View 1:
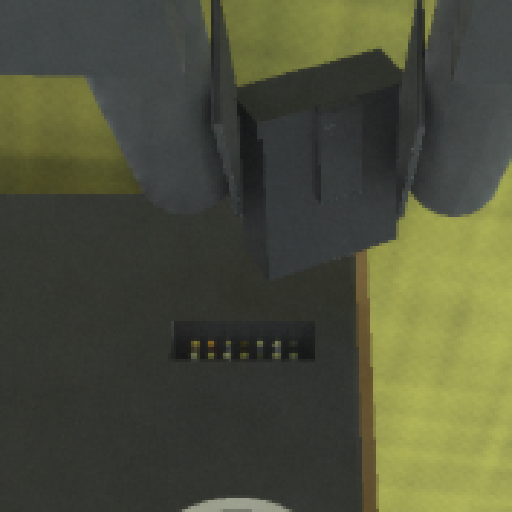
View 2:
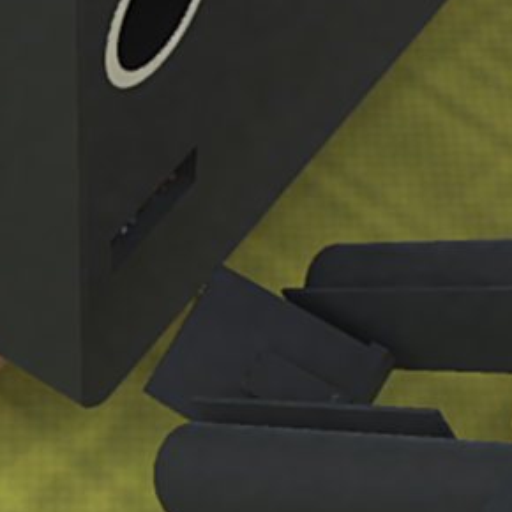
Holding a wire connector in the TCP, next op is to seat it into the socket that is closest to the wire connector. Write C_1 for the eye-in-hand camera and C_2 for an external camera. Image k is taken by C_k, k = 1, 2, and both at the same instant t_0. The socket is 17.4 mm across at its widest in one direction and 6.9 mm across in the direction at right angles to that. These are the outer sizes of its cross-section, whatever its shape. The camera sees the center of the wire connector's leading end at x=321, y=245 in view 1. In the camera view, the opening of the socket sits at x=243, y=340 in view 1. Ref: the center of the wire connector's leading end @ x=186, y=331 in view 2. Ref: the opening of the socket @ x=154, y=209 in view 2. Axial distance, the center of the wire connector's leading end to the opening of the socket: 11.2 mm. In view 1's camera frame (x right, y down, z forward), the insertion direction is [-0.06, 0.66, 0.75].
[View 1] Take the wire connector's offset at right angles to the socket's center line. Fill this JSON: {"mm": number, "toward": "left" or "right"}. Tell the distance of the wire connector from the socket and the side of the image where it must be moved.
{"mm": 9.8, "toward": "left"}
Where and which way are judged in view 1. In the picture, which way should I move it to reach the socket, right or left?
left
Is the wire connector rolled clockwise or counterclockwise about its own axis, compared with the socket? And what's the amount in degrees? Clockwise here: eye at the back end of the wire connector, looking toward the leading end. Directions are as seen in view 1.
27° counterclockwise
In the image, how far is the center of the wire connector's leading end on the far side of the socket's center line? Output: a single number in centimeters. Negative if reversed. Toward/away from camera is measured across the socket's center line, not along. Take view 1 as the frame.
0.40
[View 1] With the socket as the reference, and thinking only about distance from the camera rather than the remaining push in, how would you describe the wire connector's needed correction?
Closer to the camera
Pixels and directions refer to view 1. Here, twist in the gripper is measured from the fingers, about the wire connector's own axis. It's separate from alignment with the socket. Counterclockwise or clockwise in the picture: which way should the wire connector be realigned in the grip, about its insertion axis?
clockwise
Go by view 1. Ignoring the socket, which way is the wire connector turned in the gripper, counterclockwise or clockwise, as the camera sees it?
It's turned counterclockwise in the gripper.
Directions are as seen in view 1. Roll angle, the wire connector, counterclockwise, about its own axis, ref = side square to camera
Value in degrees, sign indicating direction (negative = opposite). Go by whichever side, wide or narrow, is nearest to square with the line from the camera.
27
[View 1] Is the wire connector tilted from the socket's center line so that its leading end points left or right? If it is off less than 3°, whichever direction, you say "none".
none
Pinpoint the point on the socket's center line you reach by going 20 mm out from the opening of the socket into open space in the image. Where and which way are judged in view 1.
x=235, y=208
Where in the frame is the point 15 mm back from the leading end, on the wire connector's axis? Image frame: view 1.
x=321, y=139
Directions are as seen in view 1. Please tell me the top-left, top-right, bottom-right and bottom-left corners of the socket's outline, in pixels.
x=172, y=321, x=315, y=321, x=315, y=359, x=169, y=359
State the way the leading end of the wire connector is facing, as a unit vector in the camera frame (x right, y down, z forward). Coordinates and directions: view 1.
[-0.06, 0.66, 0.75]
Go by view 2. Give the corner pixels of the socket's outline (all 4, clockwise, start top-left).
x=197, y=144, x=195, y=181, x=111, y=275, x=111, y=239
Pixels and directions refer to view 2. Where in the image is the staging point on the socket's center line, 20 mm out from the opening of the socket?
x=298, y=290
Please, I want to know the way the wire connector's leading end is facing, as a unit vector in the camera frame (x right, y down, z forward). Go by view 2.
[-0.81, -0.45, 0.38]
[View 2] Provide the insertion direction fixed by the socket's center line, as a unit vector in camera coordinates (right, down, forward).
[-0.81, -0.45, 0.38]
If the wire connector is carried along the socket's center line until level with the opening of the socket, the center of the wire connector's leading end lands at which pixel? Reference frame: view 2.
x=106, y=285
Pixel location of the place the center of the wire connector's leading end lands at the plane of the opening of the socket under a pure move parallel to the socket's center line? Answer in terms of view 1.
x=322, y=316
